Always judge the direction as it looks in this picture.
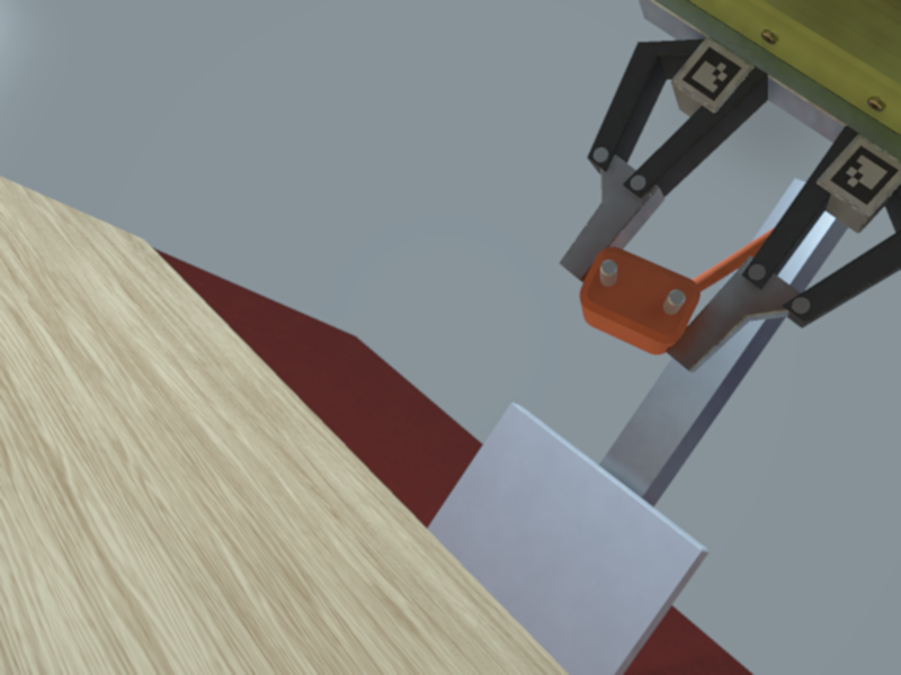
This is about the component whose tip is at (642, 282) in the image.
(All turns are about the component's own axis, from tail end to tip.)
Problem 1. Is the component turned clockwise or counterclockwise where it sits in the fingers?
Counterclockwise
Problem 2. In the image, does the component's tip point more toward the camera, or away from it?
Toward
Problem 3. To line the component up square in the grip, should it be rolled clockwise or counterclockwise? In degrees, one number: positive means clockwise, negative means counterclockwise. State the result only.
16
